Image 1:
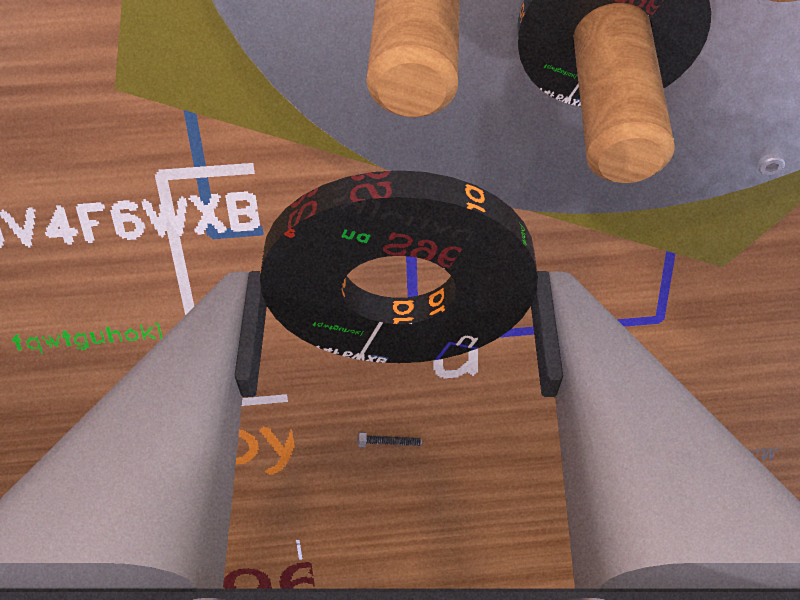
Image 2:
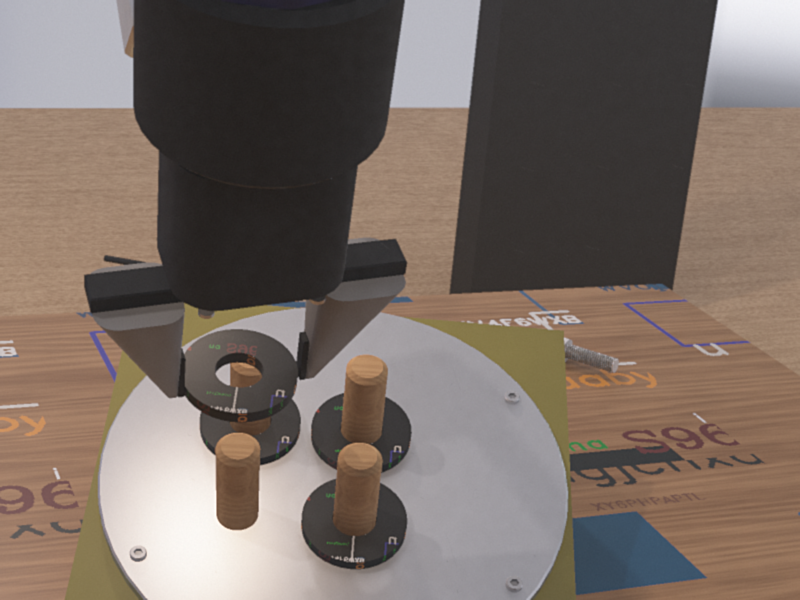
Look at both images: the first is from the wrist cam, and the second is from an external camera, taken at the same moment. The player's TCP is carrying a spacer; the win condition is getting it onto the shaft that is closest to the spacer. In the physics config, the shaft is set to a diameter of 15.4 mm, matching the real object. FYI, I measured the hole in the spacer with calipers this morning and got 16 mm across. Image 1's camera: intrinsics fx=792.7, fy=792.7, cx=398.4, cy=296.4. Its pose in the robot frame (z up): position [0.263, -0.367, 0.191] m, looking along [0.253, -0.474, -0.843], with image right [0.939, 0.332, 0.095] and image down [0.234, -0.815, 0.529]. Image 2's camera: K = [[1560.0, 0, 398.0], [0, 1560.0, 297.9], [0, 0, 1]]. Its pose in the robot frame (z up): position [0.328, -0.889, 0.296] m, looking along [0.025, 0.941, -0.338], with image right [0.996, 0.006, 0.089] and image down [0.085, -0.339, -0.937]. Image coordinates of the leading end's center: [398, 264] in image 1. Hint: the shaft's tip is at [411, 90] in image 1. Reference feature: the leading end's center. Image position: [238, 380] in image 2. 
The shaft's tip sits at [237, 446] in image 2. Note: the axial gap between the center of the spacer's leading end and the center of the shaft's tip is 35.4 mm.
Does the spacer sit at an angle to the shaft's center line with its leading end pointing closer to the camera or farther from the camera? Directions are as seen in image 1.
farther

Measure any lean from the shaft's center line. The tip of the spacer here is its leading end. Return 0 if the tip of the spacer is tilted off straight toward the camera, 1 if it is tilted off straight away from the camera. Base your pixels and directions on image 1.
1

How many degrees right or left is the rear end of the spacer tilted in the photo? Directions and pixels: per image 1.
3° right.

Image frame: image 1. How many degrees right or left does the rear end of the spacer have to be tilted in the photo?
3° left.

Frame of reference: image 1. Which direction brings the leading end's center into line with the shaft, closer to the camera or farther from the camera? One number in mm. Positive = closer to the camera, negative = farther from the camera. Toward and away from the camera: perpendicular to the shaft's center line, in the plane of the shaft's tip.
1.1

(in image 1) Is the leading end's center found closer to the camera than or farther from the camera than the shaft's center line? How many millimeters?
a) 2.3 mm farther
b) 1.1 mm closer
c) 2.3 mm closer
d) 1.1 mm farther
d
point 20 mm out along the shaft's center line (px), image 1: [405, 179]
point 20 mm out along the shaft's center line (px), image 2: [238, 408]
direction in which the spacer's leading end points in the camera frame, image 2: [-0.12, 0.73, 0.67]
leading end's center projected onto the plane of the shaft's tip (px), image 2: [238, 448]
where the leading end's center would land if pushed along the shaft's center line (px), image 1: [410, 95]

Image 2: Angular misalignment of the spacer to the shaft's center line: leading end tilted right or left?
left

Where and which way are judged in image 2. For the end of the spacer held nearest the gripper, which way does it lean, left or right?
right
